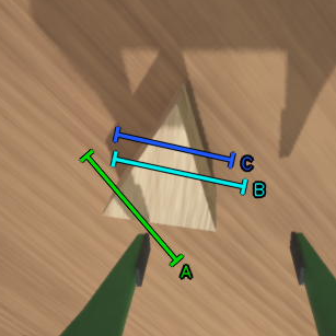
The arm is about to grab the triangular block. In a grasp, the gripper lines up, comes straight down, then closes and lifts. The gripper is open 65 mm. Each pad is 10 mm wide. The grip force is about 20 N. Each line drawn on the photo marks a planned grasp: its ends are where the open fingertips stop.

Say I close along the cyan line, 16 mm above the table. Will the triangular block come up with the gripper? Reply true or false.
true
